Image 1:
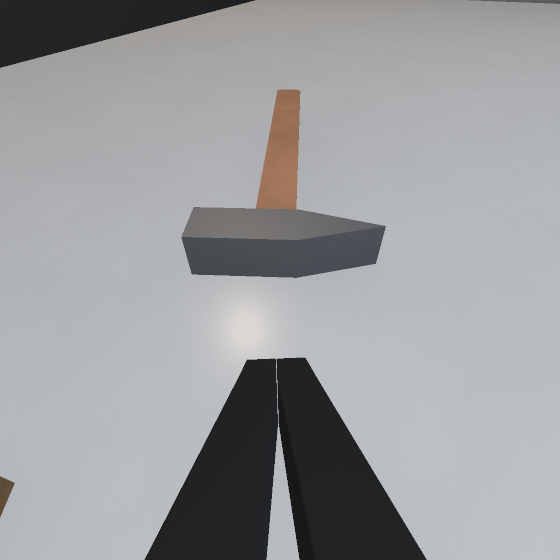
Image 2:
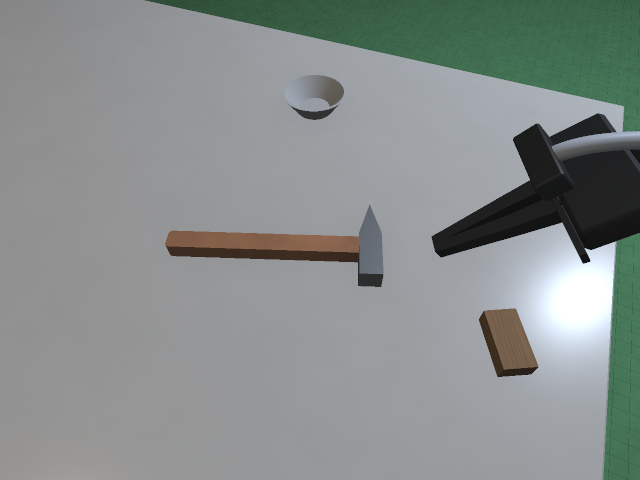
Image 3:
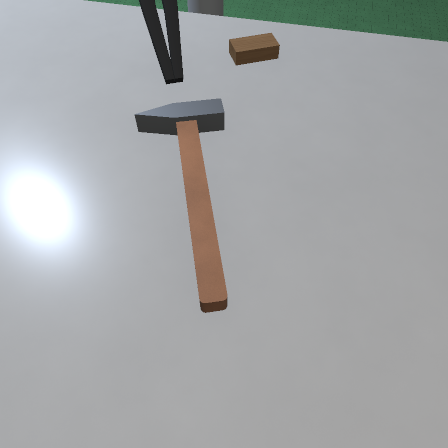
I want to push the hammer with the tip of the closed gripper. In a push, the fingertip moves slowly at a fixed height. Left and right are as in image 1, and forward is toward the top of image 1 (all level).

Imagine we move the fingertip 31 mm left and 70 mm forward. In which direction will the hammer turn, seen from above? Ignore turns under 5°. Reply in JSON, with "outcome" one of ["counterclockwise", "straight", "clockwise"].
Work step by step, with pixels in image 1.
The push goes from (276, 378) to (212, 243).
In image 1, it goes mostly up.
The center of mass is at (270, 225).
The push's line passes left of the center of mass.
Pushing up, left of the center of mass, turns it clockwise.
Answer: {"outcome": "clockwise"}

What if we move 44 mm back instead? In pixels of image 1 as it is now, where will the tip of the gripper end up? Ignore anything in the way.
(275, 550)

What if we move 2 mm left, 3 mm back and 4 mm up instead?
(270, 381)

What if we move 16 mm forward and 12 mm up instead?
(276, 316)

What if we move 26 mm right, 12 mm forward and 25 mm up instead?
(360, 301)
